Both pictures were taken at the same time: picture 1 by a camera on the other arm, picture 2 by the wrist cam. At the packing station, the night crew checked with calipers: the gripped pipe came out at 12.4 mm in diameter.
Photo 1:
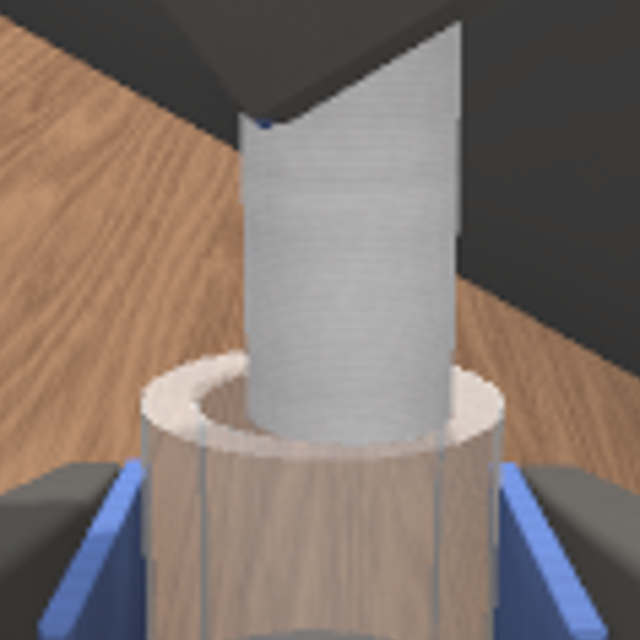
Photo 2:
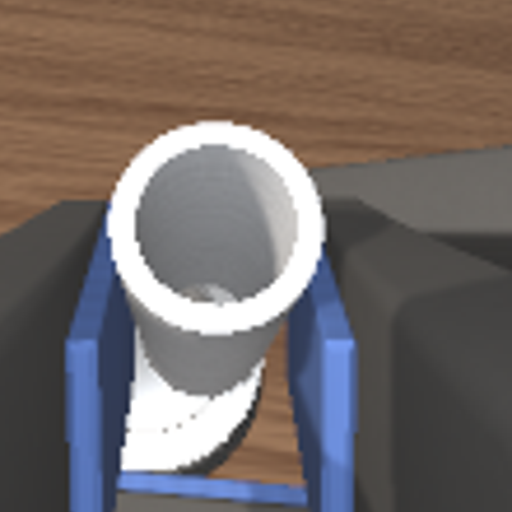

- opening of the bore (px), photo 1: (320, 396)
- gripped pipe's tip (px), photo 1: (349, 409)
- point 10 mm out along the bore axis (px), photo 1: (322, 246)
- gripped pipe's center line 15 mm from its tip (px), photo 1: (349, 164)
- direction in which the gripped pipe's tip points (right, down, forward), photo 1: [0.02, 0.97, 0.26]
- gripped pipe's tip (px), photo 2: (203, 332)
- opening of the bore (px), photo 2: (145, 346)
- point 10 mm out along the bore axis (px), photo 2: (141, 332)
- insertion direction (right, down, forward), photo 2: [0.02, 0.36, 0.93]
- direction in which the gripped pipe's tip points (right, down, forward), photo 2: [0.01, 0.35, 0.94]
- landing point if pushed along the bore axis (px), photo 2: (203, 334)
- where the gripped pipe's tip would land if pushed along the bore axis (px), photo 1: (349, 425)
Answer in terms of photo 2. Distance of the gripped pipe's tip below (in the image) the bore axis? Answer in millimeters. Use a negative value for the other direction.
-1.2
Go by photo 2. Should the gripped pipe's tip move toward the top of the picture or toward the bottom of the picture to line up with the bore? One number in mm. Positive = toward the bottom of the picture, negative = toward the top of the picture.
1.2
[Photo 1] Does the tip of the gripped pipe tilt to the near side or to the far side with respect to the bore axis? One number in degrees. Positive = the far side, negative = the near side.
0
